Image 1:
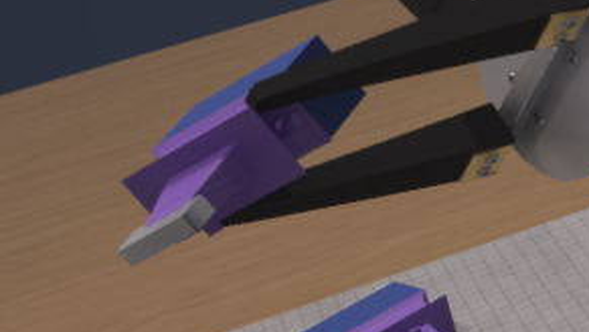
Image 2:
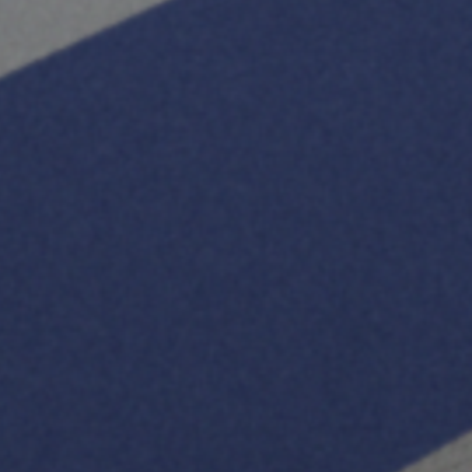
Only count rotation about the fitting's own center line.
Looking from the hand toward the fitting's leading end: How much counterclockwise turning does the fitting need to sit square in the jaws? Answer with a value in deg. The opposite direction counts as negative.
-26
